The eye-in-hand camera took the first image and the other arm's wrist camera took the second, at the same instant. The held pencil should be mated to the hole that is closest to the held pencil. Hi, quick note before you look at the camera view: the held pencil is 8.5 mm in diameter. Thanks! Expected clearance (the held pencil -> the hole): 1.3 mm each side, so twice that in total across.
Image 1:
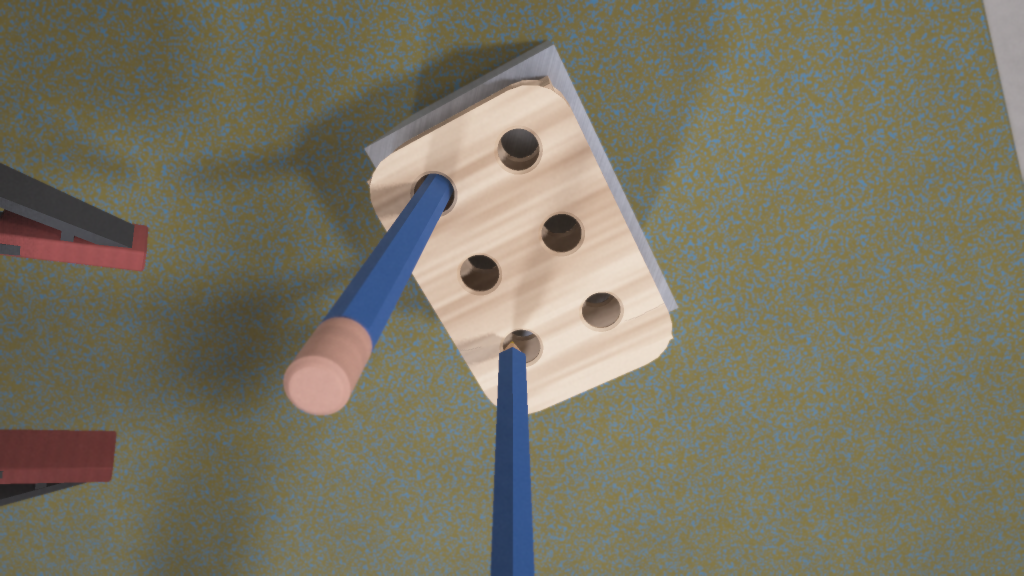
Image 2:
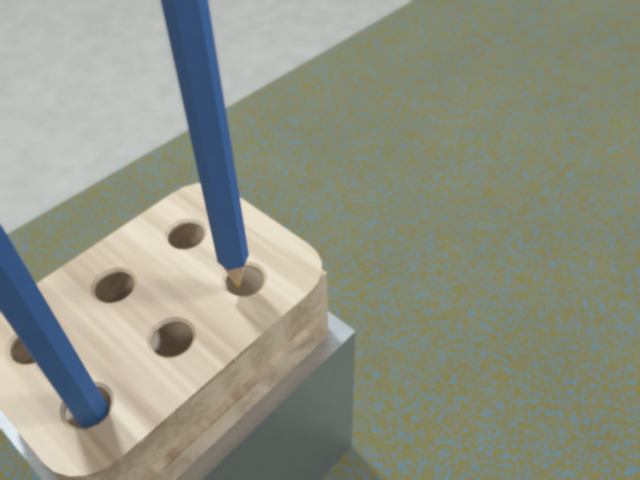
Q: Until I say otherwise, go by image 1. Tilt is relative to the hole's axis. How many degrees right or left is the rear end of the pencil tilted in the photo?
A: 2° right.
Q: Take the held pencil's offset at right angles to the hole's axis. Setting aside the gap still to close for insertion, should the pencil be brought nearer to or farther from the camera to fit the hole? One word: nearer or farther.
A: farther
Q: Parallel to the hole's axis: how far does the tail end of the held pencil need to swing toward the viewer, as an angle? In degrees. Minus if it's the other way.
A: 1
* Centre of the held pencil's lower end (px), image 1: [512, 342]
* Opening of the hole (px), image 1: [521, 348]
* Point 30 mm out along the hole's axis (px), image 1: [519, 400]
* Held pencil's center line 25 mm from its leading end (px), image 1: [512, 385]
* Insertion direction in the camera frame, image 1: [0.03, -0.36, 0.93]
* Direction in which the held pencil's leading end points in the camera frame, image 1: [0.00, -0.37, 0.93]
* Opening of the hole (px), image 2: [244, 278]
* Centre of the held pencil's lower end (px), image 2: [238, 285]
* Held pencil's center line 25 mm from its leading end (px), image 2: [226, 220]
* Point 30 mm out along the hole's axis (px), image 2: [230, 202]
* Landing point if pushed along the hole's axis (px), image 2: [238, 288]
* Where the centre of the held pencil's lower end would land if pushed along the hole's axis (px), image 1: [512, 340]
